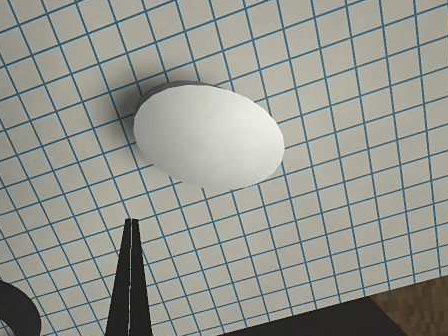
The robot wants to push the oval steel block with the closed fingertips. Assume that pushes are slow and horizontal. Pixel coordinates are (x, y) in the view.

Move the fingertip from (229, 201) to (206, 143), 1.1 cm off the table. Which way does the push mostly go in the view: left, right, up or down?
up

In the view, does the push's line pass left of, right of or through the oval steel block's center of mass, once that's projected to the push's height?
Through it

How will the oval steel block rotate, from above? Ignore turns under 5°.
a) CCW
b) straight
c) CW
b
